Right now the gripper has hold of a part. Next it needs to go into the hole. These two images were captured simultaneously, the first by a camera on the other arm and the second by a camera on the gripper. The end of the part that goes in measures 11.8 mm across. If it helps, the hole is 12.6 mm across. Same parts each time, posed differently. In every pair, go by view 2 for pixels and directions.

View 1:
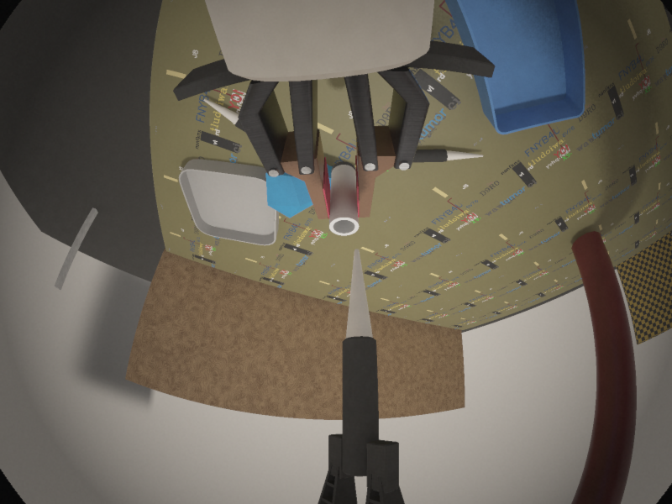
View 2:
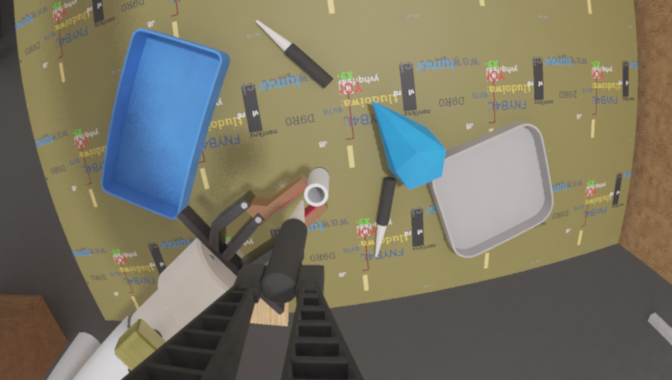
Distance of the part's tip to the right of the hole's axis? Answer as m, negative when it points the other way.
-0.0085
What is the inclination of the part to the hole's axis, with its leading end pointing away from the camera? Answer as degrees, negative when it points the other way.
0
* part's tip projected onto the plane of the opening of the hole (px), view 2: (304, 192)

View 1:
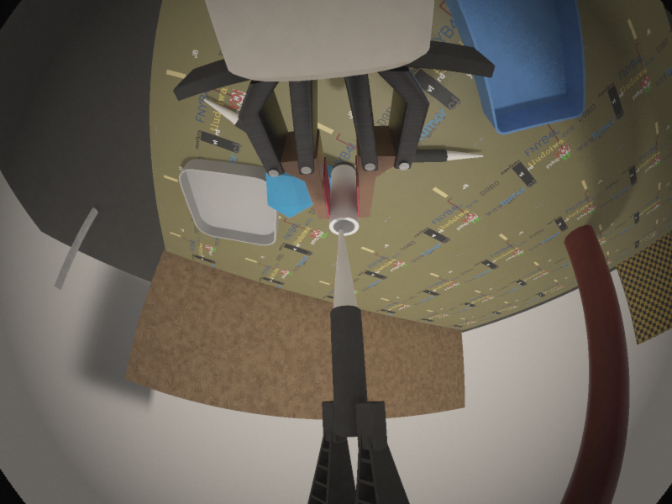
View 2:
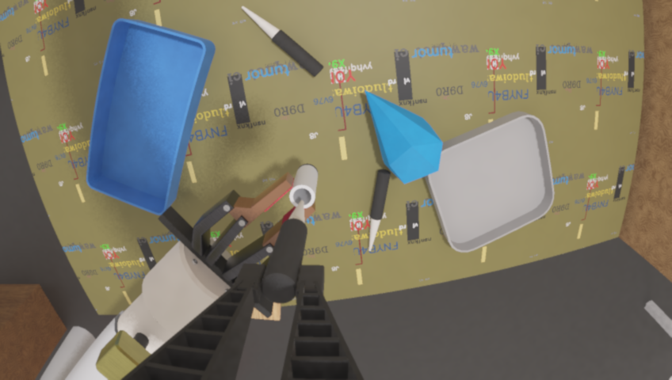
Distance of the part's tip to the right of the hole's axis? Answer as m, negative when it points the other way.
0.0006
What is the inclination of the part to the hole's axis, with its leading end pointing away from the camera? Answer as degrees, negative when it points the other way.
3
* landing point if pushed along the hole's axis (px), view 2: (302, 199)

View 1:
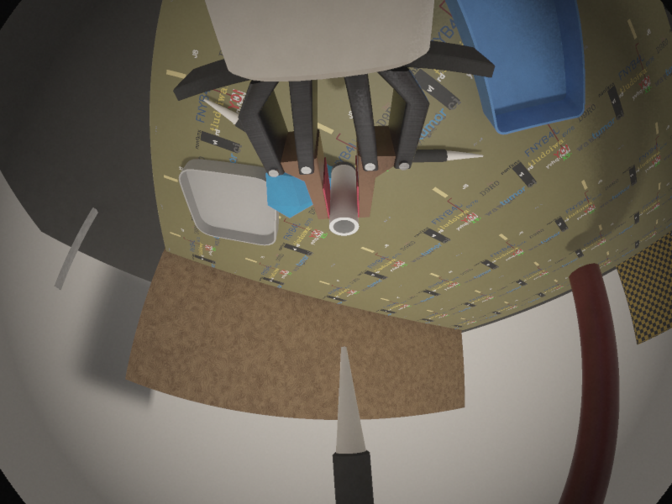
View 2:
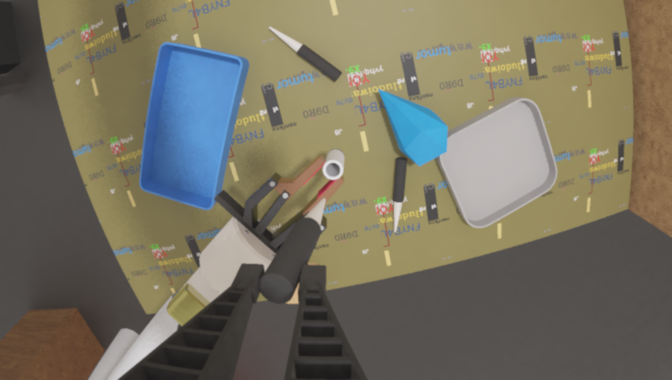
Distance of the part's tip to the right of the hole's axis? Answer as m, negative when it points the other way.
-0.0017
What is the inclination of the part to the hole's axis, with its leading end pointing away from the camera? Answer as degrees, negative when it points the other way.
-2
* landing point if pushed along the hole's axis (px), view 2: (330, 172)

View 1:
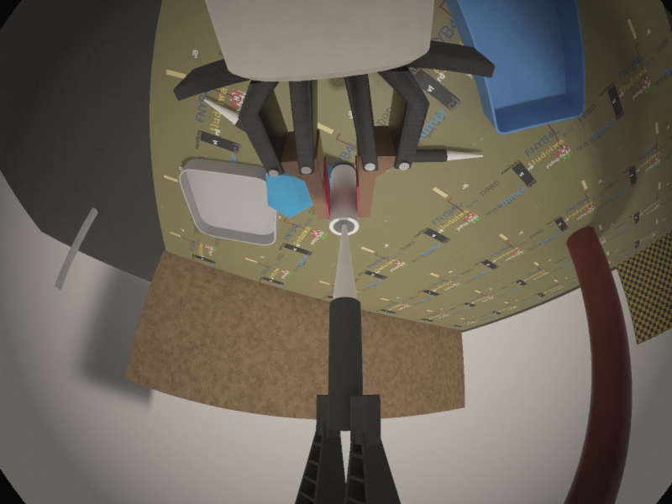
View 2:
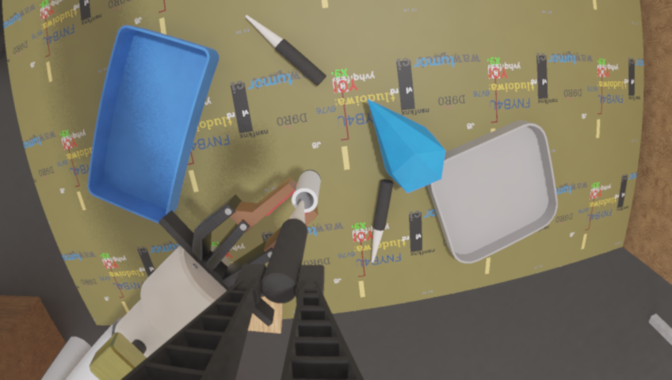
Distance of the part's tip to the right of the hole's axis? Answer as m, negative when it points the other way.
-0.0013
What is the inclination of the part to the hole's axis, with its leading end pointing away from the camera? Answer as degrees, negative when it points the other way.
0
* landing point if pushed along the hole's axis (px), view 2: (302, 201)

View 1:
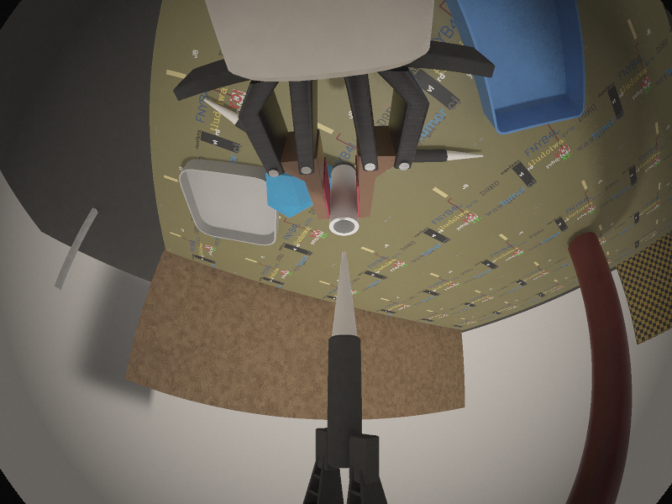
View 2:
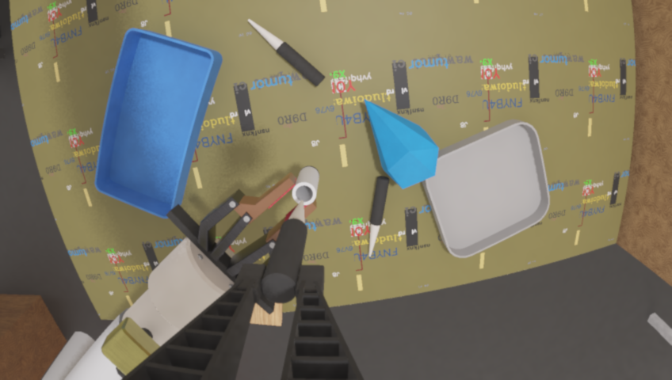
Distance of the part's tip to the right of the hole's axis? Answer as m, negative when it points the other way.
0.0000
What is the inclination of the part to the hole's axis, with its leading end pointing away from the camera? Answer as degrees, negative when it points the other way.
0
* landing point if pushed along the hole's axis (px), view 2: (304, 193)

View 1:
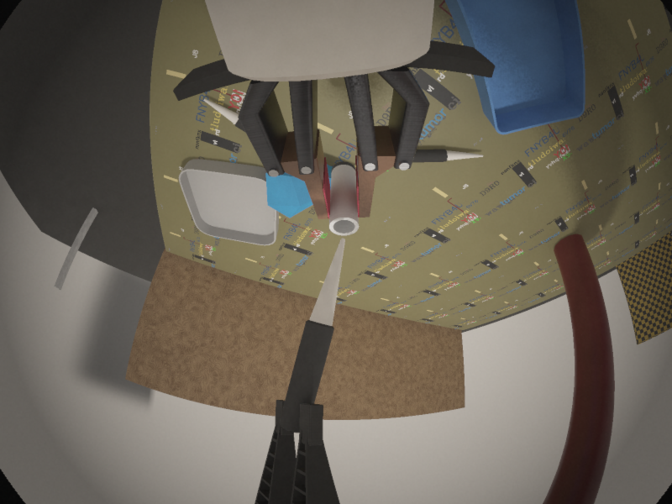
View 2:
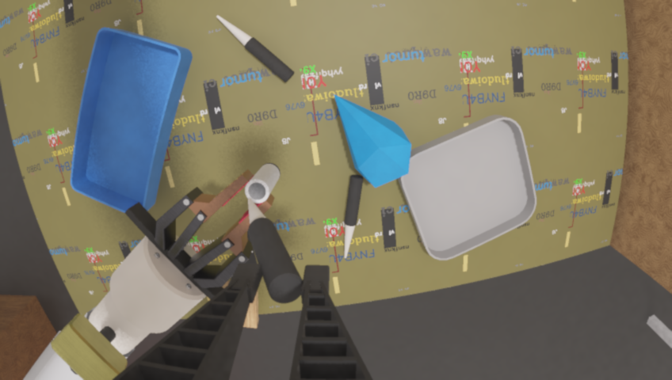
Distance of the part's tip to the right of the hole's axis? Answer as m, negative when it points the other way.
-0.0027
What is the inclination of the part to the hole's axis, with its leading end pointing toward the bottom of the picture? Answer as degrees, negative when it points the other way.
-2
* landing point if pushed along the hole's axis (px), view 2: (253, 195)
